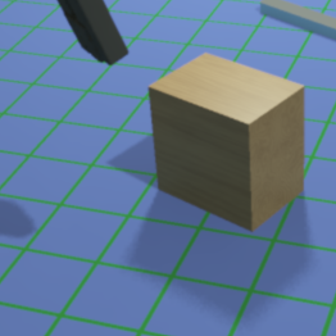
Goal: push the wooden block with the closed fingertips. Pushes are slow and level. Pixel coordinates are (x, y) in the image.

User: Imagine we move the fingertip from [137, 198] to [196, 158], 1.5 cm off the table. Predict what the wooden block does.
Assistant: It slides, and turns clockwise by about 30° (seen from above).
